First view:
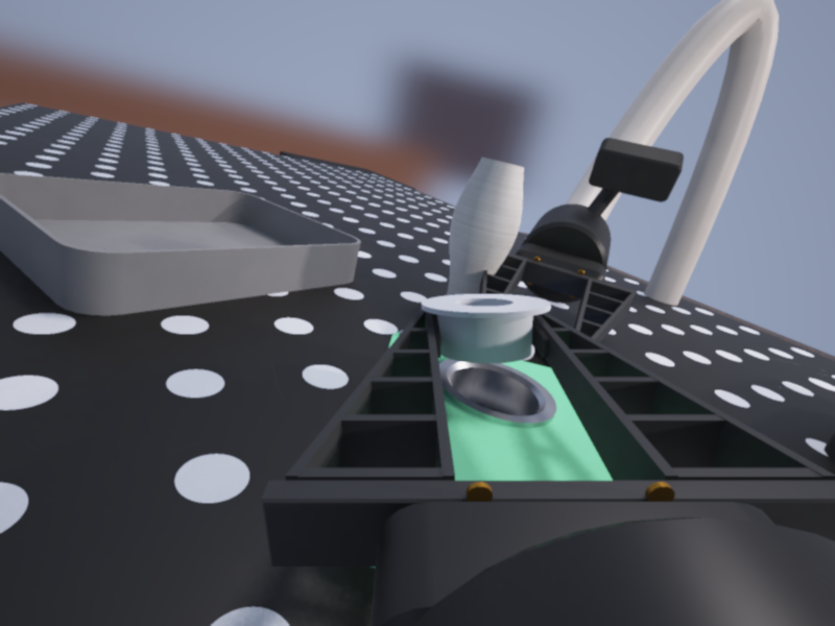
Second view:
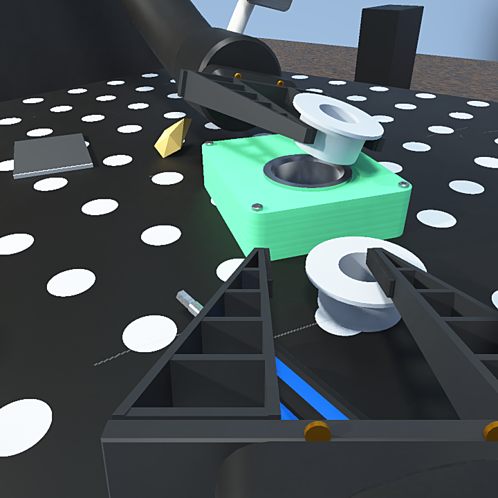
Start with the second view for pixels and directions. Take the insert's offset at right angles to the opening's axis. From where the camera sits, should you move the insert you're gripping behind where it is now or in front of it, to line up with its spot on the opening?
In front
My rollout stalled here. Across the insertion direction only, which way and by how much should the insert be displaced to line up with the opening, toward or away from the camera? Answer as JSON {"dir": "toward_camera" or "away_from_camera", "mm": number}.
{"dir": "toward_camera", "mm": 2}
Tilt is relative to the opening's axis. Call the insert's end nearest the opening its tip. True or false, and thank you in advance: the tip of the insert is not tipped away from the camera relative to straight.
False
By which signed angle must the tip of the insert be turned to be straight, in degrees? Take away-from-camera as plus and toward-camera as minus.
-2°
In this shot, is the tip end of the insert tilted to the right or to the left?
It's tilted to the left.
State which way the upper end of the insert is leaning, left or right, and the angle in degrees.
Right, 18 degrees
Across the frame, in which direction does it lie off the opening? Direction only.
right
